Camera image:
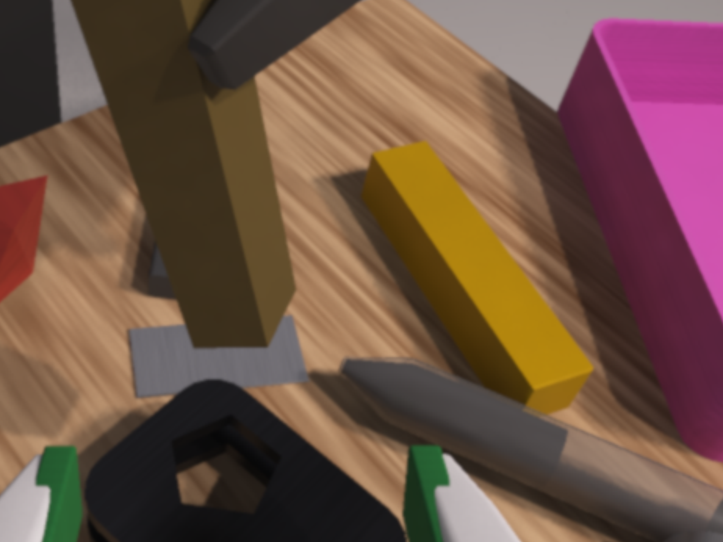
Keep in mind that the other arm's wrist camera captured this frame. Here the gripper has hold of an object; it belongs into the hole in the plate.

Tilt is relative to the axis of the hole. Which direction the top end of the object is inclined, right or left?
It is inclined to the left.
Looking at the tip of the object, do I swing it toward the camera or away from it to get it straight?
Toward
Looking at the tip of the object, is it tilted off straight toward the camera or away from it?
Away
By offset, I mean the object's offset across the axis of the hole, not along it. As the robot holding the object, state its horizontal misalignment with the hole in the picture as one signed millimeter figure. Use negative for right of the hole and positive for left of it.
+2.4 mm
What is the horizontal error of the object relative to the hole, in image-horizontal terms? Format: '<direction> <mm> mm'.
left 2.4 mm
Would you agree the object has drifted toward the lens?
No
